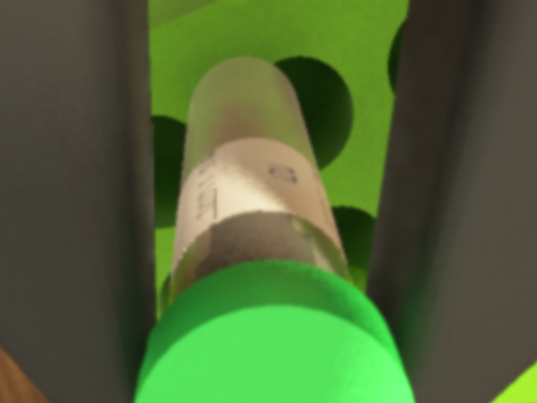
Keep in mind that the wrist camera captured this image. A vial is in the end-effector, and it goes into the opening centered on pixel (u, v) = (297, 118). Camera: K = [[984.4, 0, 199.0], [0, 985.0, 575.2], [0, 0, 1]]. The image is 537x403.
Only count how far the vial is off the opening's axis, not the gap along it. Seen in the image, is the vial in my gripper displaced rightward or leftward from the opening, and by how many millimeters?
Leftward, 8 mm

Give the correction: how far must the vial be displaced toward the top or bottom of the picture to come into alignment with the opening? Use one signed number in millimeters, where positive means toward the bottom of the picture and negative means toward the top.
+1 mm

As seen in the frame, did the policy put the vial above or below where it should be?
Above

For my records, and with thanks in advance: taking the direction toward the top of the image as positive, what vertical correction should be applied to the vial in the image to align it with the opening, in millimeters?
-1 mm
